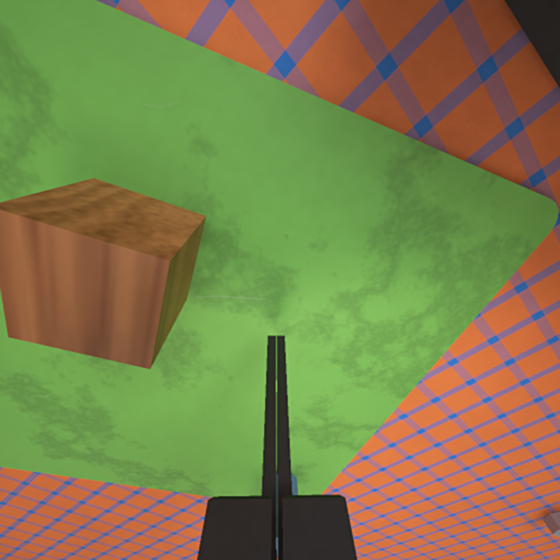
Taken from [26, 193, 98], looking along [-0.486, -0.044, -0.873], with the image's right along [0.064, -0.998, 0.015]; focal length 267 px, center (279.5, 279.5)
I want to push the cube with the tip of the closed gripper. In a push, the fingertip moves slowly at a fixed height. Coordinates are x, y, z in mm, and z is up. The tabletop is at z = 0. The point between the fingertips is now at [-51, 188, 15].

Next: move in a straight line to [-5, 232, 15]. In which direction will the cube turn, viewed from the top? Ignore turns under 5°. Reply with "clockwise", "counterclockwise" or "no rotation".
counterclockwise

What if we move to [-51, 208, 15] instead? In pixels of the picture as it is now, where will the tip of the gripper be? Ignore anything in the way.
[228, 340]
